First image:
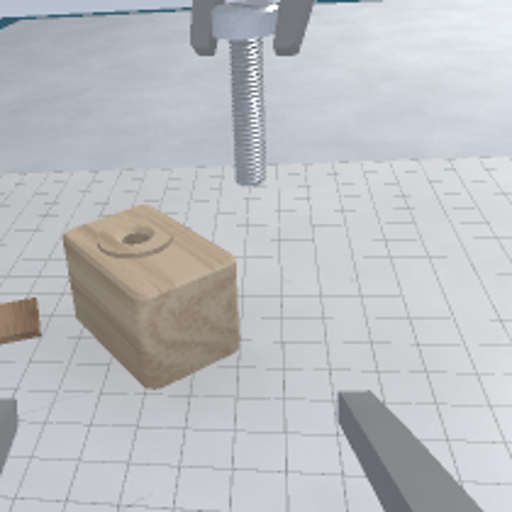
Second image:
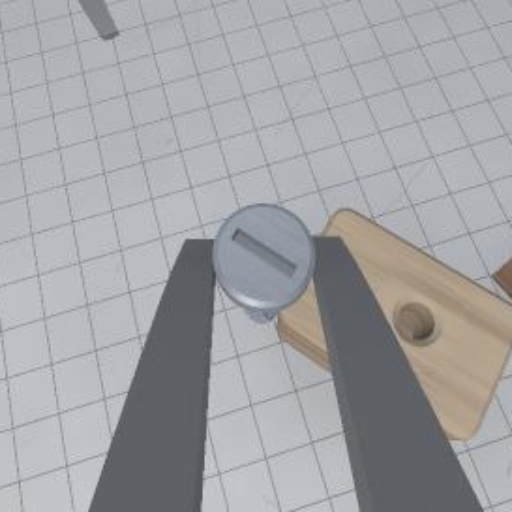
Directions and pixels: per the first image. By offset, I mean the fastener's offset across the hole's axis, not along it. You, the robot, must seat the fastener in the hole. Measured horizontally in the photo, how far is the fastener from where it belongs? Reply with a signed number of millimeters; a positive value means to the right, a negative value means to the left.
+40.4 mm
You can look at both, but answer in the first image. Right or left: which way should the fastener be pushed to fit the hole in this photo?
It should be pushed to the left.
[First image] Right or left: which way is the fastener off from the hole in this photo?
It's off to the right.
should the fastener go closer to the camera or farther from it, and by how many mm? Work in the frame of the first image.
farther from the camera, 18.5 mm
